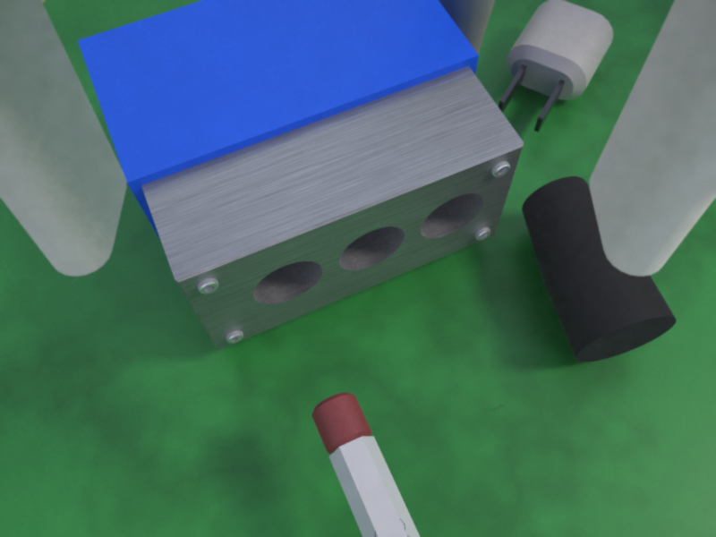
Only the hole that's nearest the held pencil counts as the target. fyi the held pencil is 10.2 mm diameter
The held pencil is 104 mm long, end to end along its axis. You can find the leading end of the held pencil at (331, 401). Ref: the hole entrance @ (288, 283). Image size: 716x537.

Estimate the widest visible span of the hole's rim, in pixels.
74
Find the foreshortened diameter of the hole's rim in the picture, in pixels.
33
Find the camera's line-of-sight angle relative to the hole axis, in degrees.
63
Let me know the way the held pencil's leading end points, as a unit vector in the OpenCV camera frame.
[-0.41, -0.80, 0.43]
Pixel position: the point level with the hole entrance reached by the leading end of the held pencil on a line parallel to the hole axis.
(281, 286)
